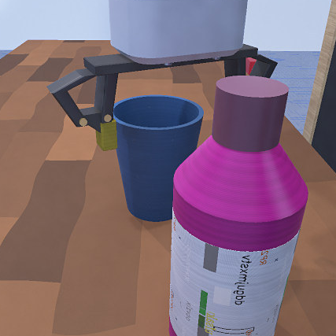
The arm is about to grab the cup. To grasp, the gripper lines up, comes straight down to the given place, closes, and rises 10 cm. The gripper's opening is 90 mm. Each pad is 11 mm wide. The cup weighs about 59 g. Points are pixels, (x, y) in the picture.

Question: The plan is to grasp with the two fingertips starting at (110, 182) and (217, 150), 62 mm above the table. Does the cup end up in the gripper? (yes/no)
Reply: no
